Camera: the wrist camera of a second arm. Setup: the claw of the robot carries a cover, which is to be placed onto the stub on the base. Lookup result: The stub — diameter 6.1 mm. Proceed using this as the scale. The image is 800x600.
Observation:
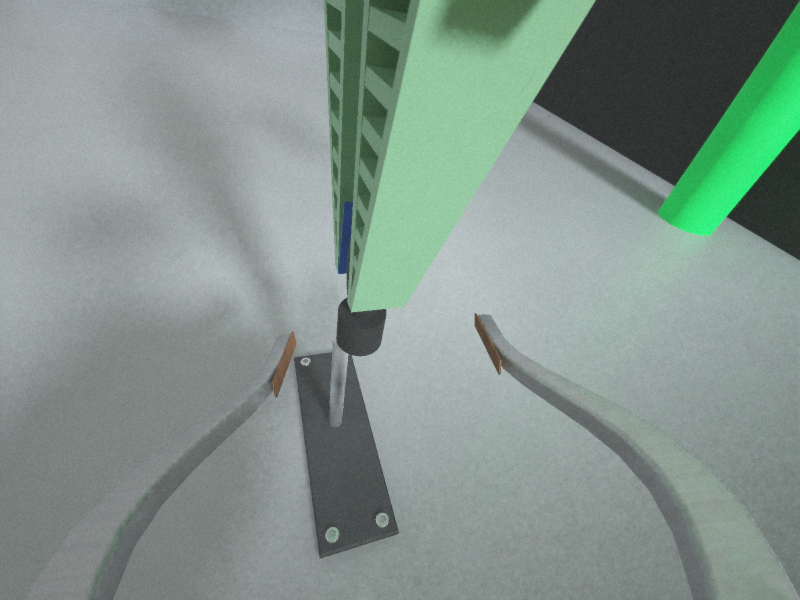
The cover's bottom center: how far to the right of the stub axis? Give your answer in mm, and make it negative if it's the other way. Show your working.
Bottom at [359, 338], stub at [341, 338]
Gap along the axis ≈ 0.6 mm
Pushed straight on, it lands at [358, 339]
Its miss has a component of 17.5 px right
Scale that way ≈ 2.78 px/mm
Offset = 17.5 / 2.78 = 6.3 mm
=> 6.3
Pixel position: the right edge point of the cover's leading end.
[381, 340]
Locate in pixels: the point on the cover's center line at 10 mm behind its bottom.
[361, 319]
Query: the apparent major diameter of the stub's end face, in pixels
17 px
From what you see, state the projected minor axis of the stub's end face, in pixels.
13 px
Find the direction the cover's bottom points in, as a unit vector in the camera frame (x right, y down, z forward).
[-0.16, 0.73, 0.67]
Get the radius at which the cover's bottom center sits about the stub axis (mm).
6.3 mm
